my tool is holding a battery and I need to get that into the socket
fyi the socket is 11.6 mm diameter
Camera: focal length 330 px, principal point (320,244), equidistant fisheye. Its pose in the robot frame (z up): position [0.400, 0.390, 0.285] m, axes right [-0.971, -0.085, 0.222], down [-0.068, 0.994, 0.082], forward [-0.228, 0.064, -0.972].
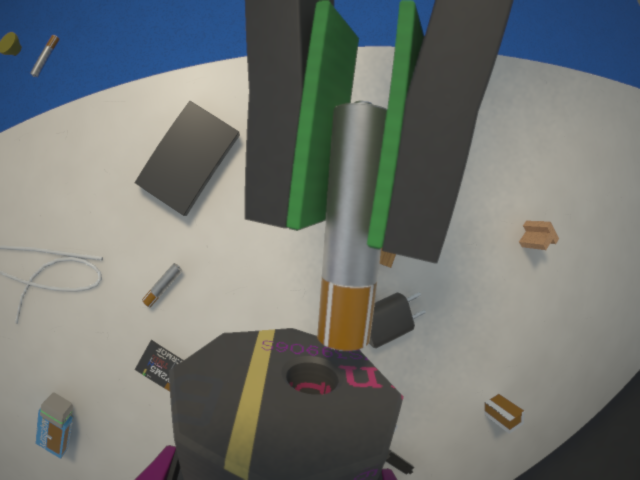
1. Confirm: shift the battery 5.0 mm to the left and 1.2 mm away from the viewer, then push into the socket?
Not yet. Swing the battery's back end 4° to the right and 4° toward the viewer, pivoting on its leading end. Then make that move, and guide it straight in.
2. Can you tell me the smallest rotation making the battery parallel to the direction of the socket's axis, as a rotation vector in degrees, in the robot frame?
[-5, -1, -2]
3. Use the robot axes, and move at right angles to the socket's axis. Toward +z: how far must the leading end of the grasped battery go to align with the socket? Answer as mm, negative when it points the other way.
-2.6
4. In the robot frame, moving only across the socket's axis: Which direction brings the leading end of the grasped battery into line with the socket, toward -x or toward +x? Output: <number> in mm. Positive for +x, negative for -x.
4.4
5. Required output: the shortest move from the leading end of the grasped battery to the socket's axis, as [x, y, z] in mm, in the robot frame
[4.4, -0.6, -2.6]
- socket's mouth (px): (312,373)
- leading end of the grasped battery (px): (343,339)
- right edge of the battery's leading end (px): (368,341)
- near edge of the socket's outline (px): (309,390)
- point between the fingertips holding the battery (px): (348,230)
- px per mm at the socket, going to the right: 4.6
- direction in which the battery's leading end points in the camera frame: [-0.07, 0.98, 0.19]
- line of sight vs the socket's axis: 52°
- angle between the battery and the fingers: 6°
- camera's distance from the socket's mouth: 7.4 cm
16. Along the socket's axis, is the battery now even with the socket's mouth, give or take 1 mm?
no
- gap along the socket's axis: 10.9 mm
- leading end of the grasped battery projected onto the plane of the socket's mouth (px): (335,381)
